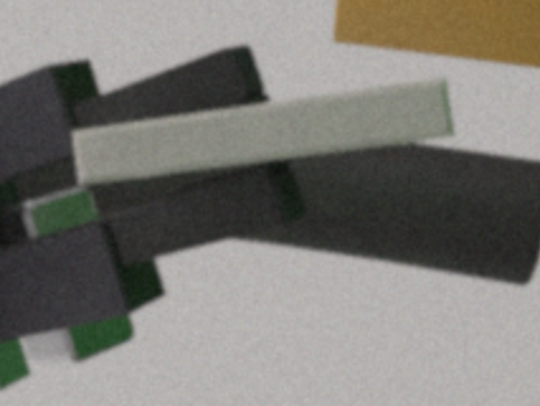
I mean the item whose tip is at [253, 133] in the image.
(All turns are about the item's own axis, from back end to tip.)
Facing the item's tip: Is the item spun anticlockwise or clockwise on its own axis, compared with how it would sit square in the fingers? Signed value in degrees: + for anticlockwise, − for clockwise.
-10
